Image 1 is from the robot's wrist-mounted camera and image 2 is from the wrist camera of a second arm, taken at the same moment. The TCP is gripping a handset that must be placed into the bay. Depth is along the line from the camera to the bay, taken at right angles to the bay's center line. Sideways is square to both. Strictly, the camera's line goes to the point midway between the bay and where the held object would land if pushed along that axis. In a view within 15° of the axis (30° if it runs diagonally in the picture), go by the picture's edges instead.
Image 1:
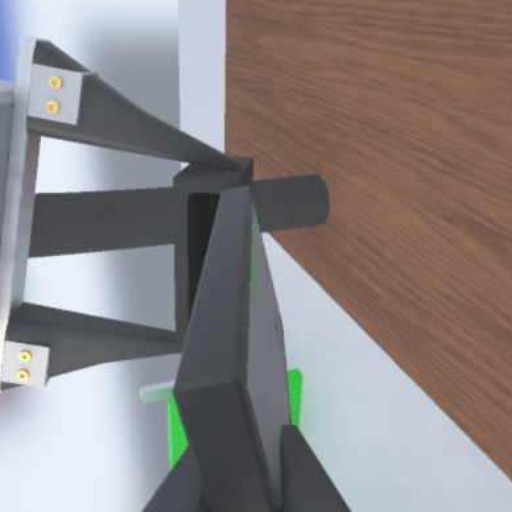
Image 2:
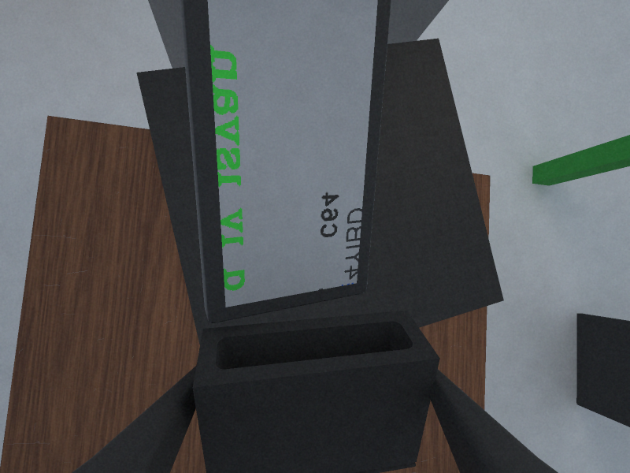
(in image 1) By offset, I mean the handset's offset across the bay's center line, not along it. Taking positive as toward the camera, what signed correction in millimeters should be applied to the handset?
-11.5 mm
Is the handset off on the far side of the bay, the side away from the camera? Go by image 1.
No
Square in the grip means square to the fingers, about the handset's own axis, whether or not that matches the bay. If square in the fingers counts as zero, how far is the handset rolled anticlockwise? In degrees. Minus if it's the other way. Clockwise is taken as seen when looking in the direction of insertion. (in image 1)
14
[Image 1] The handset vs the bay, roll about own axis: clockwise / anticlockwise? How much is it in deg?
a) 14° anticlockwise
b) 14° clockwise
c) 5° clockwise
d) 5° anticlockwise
a
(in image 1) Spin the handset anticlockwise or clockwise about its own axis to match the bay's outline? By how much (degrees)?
clockwise, 14°
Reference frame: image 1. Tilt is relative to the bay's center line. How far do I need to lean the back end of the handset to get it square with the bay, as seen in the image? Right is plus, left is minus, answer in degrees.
-6°
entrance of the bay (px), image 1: [205, 270]
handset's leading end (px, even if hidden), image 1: [253, 261]
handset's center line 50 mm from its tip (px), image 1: [251, 329]
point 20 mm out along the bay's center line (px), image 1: [194, 292]
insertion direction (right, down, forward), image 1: [0.11, -0.26, 0.96]
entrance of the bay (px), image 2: [316, 342]
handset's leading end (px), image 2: [290, 300]
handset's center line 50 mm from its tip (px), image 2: [292, 146]
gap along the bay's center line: 3.4 mm
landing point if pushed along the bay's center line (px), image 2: [290, 309]
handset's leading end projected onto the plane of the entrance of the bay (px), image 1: [254, 258]
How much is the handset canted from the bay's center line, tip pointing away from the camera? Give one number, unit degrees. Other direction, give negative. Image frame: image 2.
-6
